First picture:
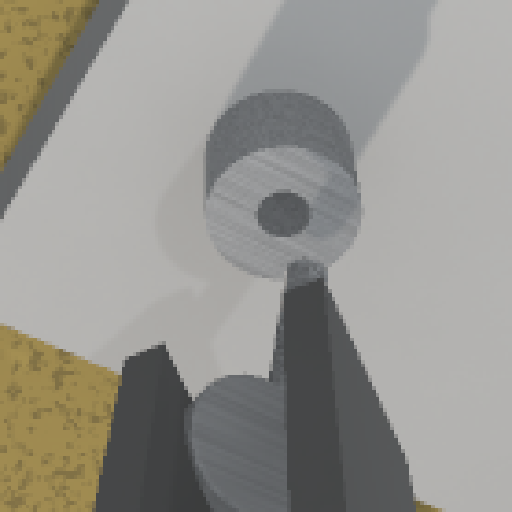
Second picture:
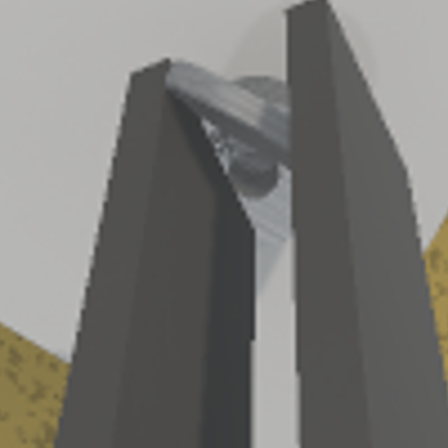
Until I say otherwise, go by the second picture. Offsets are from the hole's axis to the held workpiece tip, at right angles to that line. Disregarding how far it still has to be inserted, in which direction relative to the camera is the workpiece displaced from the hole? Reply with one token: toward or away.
toward
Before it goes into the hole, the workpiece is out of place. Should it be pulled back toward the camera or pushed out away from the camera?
Pushed out
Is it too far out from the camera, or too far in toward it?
Too far in toward the camera, 4 mm.
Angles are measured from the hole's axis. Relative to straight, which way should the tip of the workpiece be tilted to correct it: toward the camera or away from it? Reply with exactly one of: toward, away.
toward
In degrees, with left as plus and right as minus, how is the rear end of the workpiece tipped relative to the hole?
-7°
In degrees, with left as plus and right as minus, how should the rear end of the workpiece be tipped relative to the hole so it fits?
+7°
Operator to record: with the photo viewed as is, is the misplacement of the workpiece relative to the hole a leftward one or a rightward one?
Leftward
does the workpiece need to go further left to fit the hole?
no
